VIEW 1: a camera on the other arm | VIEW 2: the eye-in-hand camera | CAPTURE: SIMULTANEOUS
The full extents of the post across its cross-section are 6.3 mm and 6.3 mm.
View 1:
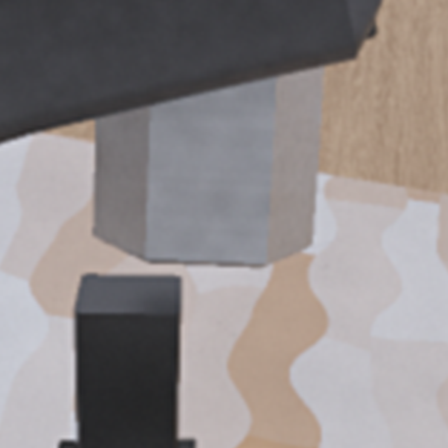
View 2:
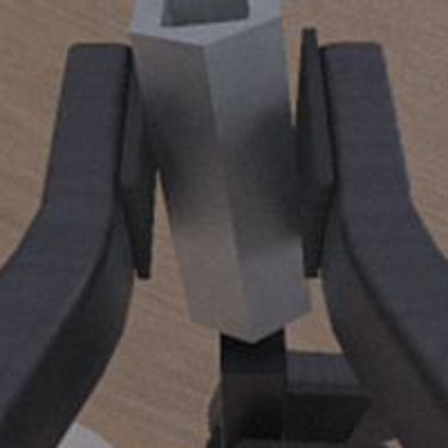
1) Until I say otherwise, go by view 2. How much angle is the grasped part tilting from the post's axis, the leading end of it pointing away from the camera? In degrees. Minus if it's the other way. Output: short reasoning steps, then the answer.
If it were straight, the grasped part would be seen about 43° from end-on
It's seen about 44° from end-on
Its rear end leans 44 - 43 = 1° further from the camera, so its leading end points nearer to the camera
Answer: -1

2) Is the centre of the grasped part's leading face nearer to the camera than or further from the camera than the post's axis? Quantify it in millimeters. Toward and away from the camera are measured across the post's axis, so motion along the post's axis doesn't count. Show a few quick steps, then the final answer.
View 2: leading end at [251, 294], post at [253, 348]
View 1: leading end at [202, 244], post at [129, 292]
Let g be the gap along the axis, d the offset away from view 2's camera, and s the offset to the right in view 2
s ≈ -0.3 mm
In view 2 it looks 5.4 mm out along the axis: 0.63 g + 0.78 d = 5.4
In view 1 it looks 2.9 mm out along the axis: 0.93 g - 0.03 d - 0.37 s = 2.9
Solving: g = 3.1 mm, d = 4.4 mm
Answer: further, 4.4 mm

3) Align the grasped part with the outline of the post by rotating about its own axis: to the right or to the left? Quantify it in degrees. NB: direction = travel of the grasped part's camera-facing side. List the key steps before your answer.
Across its leading end, its midline runs from [192, 299] to [309, 288]
Matched to the post, that would run from [192, 299] to [309, 288]
So it's rolled about 0°
Answer: 0°

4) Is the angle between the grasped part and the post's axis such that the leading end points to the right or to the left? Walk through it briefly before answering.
Leading end at [251, 294]
30 mm back along its center line: [209, 28]
If it were straight, that would be at [255, 30]
The difference has a component of 46.3 px to the left
At about 12.78 px/mm, that's 46.3 / 12.78 = 3.6 mm
Its rear end leans asin(3.6 / 30) = 7° that way, so its leading end points to the right
Answer: right

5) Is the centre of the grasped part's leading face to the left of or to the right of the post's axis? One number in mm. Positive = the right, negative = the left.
-0.3
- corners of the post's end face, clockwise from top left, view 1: [81, 273], [181, 275], [181, 314], [72, 312]
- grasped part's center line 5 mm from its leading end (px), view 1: [206, 161]
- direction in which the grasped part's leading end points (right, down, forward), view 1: [-0.03, 0.97, 0.26]
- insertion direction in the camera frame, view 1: [0.00, 0.93, 0.37]
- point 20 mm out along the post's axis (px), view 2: [256, 195]
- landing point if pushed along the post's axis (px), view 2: [250, 315]
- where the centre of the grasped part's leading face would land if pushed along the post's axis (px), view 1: [201, 293]

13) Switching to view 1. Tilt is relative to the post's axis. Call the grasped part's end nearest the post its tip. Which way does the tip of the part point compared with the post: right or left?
Left

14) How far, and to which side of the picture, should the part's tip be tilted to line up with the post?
2° to the right
